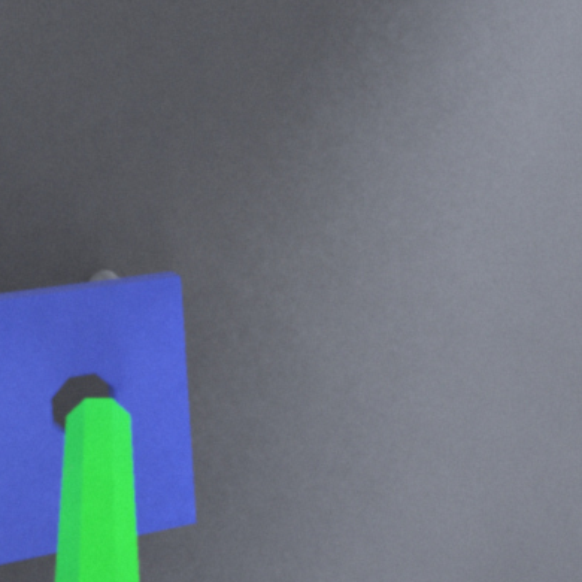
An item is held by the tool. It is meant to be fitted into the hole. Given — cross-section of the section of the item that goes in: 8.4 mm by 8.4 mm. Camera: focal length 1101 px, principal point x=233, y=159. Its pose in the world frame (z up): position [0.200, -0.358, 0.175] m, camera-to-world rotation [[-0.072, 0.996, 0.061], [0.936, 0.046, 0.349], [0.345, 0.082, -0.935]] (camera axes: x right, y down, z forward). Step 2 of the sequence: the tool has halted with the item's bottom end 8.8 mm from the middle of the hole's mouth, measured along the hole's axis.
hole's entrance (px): x=84, y=406
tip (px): x=98, y=426
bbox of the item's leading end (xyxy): [66, 397, 129, 455]
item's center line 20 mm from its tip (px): x=97, y=507
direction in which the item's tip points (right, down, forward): [-0.11, -0.24, 0.96]
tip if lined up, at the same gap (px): x=98, y=426
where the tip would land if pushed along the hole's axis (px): x=83, y=407

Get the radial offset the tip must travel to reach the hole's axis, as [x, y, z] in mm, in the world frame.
[0.0, 0.1, 0.0]

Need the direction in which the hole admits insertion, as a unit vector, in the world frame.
[0.00, 0.00, -1.00]

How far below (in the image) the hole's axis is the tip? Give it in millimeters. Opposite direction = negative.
0.0

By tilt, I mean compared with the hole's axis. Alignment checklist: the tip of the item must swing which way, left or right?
left

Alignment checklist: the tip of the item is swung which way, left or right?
right

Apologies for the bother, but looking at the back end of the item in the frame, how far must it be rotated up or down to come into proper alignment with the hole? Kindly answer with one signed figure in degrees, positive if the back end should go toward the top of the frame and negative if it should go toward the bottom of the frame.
+9°

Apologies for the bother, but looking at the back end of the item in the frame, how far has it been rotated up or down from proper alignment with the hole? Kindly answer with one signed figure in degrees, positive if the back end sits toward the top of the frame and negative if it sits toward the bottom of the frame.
-9°
